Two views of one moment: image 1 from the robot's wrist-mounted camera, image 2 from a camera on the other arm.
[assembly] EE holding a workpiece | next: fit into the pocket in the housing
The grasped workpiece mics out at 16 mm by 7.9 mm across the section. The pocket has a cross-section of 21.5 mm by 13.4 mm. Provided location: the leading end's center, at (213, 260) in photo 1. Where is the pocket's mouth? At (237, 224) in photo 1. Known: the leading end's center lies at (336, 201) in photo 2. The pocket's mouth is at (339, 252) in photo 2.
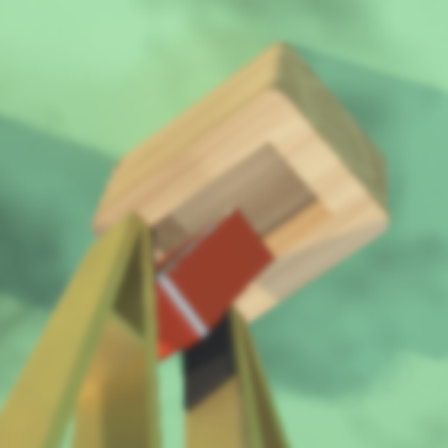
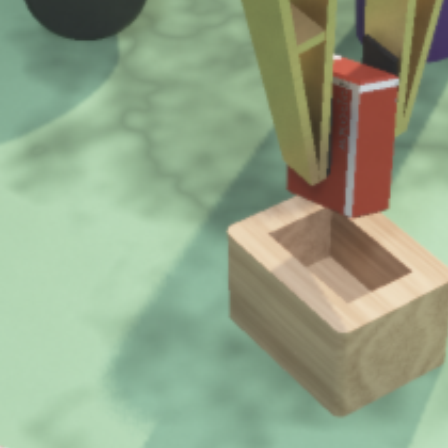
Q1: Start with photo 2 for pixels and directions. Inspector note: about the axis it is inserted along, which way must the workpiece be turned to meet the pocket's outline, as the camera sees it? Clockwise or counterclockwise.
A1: clockwise
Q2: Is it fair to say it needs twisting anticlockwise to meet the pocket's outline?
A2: No
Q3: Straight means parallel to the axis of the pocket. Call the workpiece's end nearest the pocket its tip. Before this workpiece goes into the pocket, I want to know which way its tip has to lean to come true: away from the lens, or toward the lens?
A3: Away from the lens
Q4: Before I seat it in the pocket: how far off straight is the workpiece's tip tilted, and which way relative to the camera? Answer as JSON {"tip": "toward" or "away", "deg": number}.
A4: {"tip": "toward", "deg": 19.2}
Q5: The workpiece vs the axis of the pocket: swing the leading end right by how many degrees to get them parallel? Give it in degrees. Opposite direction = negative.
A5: 0.9
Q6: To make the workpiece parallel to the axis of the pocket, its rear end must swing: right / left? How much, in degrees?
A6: Left, 0.9°
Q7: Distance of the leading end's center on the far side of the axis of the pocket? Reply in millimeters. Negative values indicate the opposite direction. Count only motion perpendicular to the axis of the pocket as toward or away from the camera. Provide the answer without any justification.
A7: 2
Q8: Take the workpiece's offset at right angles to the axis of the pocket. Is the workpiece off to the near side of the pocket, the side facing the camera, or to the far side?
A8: far
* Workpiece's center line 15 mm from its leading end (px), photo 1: (158, 313)
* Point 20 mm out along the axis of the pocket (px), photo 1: (222, 300)
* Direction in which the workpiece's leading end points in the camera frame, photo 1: [0.46, -0.31, 0.83]
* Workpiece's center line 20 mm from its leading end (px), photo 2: (344, 78)
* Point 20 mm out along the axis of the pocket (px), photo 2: (344, 152)
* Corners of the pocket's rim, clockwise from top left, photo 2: (267, 233), (331, 204), (413, 271), (347, 304)
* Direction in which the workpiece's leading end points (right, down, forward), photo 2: [-0.04, 0.88, 0.47]
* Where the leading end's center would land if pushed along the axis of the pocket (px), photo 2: (335, 243)
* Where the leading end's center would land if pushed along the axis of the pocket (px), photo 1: (220, 229)
